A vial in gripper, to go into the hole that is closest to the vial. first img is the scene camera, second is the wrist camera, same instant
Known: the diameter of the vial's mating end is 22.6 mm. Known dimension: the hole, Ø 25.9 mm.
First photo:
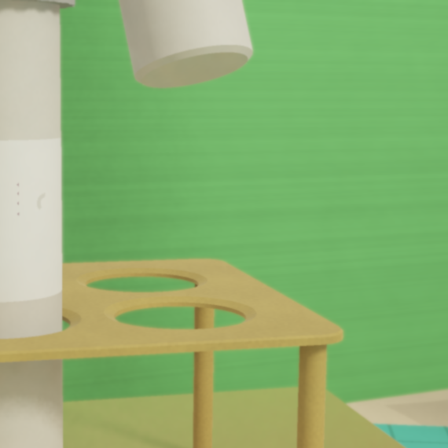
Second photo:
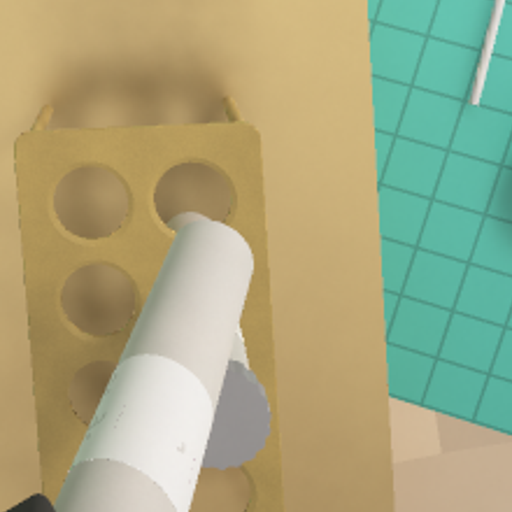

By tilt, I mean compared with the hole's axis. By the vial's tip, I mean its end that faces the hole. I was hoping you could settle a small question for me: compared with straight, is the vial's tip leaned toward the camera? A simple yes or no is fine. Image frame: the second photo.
Yes
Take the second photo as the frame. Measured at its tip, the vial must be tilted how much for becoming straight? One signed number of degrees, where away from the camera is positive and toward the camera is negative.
+7°
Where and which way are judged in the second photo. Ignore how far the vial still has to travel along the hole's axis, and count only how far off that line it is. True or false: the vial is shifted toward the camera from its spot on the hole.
True
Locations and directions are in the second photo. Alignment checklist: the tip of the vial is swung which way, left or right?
right
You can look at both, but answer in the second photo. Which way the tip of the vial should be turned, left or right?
It should be turned to the left.
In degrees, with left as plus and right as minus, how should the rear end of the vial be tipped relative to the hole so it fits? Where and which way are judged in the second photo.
-17°
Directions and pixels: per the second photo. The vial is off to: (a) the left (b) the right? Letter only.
b
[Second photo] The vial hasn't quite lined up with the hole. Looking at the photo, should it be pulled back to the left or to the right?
It should be pulled back to the left.
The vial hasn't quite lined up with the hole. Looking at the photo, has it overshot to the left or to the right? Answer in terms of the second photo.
It has overshot to the right.
